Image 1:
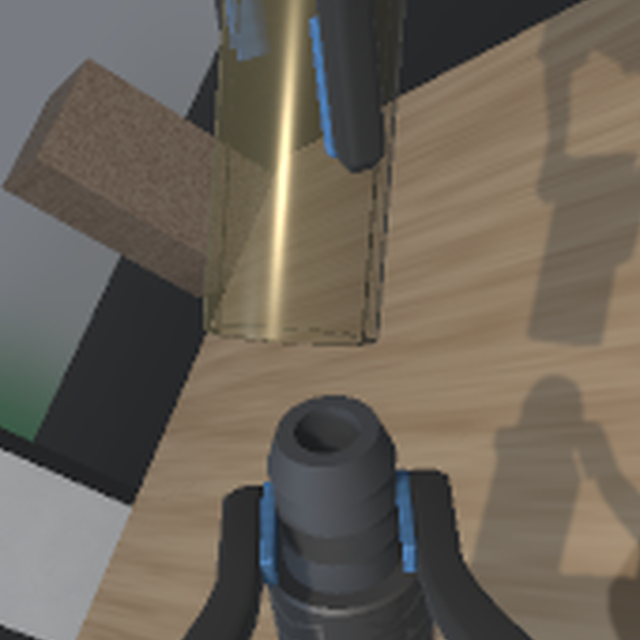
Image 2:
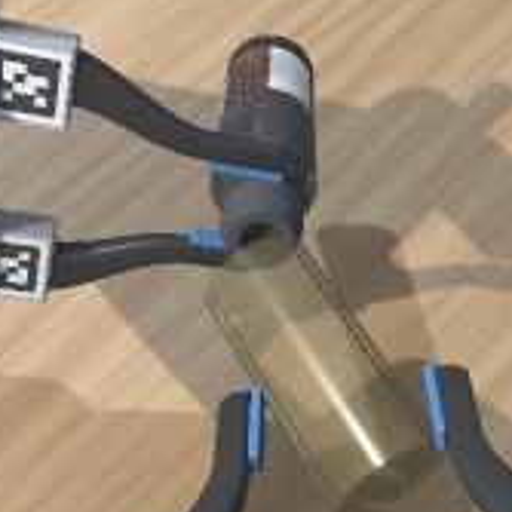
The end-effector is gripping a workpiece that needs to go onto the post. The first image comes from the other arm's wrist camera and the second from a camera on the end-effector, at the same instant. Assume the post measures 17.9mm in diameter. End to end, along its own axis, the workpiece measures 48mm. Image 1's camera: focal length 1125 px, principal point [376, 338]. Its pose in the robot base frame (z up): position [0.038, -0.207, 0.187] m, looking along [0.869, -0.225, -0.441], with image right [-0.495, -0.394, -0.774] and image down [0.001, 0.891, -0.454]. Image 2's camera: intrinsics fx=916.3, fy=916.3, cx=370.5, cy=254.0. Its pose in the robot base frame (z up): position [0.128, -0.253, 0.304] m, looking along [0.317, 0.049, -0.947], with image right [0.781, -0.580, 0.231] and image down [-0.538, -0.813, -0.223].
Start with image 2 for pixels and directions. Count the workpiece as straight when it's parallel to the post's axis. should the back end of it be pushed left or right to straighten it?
left

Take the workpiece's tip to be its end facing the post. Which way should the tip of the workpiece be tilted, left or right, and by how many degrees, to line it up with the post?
Right, 30 degrees

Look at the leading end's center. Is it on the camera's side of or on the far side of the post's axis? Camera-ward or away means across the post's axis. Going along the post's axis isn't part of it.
camera's side

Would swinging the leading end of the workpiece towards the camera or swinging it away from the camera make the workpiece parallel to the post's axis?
away
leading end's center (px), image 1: [290, 335]
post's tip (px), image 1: [327, 430]
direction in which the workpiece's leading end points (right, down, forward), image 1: [-0.08, 0.99, 0.09]
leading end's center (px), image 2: [256, 276]
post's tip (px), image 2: [260, 241]
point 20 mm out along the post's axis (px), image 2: [257, 297]
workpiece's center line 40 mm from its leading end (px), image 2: [366, 444]
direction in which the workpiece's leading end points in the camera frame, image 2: [-0.53, -0.70, 0.49]
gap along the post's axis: 17.2 mm
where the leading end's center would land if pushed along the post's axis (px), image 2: [259, 229]
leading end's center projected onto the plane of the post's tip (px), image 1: [307, 436]
